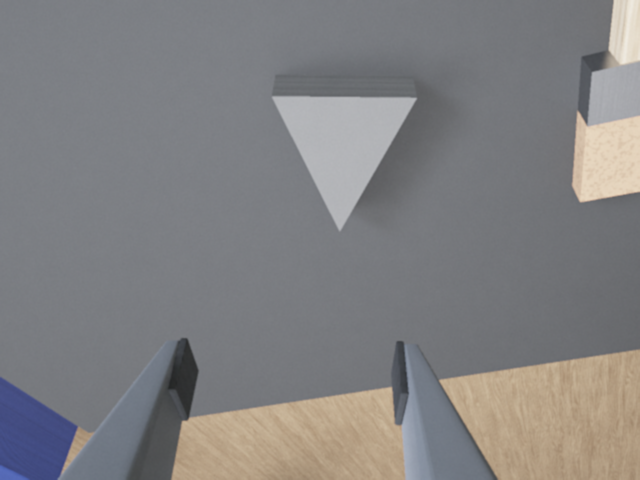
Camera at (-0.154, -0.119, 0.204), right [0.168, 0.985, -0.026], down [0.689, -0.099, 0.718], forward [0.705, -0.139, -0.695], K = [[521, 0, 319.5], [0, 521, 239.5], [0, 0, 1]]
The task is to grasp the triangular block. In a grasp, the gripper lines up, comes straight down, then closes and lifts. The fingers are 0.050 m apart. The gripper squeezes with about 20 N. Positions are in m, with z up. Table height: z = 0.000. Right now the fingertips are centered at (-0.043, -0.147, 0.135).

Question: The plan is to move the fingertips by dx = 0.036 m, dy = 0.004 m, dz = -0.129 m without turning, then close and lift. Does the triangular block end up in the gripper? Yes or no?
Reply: Yes

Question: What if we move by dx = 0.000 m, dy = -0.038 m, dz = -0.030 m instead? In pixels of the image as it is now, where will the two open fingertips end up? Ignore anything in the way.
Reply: (93, 277) and (258, 279)

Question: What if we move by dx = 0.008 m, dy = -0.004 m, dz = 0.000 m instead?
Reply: (189, 371) and (379, 375)

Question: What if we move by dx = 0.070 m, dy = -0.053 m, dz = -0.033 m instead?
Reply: (142, 384) and (266, 386)

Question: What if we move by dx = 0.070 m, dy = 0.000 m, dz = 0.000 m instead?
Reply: (262, 461) and (407, 464)

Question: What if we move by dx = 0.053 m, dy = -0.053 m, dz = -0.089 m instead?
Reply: (160, 254) and (269, 255)

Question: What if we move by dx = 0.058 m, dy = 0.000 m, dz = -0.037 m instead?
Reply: (264, 351) and (396, 353)

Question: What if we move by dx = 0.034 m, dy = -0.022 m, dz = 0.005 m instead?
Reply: (158, 436) and (327, 439)
